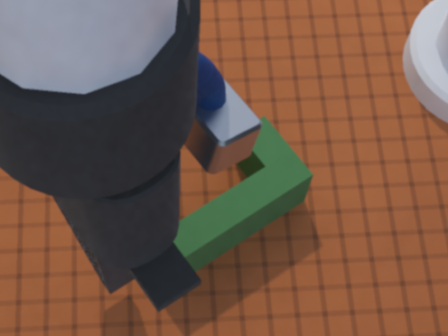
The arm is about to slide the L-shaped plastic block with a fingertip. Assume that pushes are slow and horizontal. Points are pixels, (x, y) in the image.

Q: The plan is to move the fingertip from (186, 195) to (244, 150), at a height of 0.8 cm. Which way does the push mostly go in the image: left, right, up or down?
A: right

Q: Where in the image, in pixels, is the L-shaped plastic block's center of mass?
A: (239, 203)

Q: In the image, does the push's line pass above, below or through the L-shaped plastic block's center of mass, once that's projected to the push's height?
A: Above it

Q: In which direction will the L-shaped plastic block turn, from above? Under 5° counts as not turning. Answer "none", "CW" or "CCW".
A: CW
